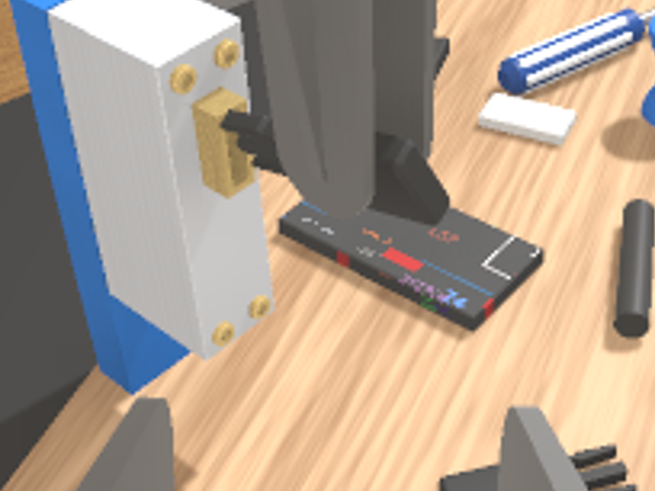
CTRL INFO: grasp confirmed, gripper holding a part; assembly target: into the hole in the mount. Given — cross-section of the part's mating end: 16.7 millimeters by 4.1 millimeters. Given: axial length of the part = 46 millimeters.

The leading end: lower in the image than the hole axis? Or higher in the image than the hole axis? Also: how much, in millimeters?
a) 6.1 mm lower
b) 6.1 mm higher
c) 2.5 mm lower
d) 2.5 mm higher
d
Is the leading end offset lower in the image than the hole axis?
no
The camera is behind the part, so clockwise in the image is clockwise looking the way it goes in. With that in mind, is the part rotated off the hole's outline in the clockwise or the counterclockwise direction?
It's rotated off in the counterclockwise direction.
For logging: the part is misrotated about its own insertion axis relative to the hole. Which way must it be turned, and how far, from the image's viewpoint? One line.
clockwise 25 degrees
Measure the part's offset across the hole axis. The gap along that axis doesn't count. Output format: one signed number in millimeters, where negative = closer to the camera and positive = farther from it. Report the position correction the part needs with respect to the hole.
2.8
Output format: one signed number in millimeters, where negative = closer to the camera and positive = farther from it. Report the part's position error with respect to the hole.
-2.8
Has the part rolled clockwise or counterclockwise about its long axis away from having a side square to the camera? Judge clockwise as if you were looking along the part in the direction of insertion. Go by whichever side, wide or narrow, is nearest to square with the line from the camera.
clockwise
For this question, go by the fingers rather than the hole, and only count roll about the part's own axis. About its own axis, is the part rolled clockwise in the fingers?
no
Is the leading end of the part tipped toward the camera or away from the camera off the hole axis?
away
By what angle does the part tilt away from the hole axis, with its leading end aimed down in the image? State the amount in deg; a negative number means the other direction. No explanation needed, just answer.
10
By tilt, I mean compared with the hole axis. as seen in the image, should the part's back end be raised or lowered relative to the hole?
it should be lowered.
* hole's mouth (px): (237,150)
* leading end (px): (242,138)
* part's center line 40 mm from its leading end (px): (402,178)
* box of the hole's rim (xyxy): [223, 109, 249, 189]
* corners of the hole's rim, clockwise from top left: (223,120), (241,109), (249,178), (233,189)
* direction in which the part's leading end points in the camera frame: [-0.76, -0.21, 0.62]
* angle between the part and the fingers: 81 degrees
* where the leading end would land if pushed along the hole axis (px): (235,135)
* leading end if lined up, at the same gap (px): (243,153)
